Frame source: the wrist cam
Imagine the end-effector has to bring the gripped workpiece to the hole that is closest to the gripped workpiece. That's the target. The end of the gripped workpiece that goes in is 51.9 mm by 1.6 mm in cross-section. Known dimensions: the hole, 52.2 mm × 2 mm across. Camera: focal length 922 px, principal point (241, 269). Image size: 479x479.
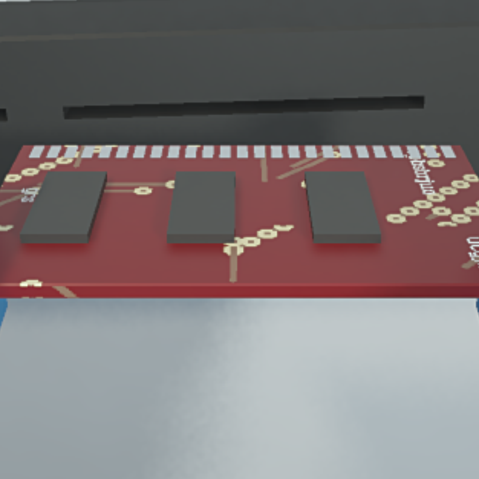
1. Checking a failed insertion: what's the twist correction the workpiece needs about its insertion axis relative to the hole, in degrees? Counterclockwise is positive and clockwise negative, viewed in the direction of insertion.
2°
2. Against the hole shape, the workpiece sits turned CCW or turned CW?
CW
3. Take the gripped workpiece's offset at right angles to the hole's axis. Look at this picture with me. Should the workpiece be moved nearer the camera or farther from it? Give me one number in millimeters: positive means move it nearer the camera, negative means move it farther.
-3.7 mm
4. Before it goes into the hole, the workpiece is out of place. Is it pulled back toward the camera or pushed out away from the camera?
Pulled back
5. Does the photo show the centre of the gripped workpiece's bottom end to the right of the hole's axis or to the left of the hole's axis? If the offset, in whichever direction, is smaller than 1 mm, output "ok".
ok
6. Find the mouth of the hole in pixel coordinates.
(243, 107)
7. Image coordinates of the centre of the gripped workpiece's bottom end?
(241, 150)
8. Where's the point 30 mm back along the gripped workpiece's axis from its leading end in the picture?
(241, 279)
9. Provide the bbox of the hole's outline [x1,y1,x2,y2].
[64, 95, 422, 119]
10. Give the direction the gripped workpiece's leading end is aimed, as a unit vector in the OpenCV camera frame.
[0.00, -0.50, 0.87]
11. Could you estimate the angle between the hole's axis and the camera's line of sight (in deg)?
20°
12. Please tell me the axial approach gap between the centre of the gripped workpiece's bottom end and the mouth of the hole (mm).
24.8 mm
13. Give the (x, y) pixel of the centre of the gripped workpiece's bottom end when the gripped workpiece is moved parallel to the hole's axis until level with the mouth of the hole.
(241, 83)
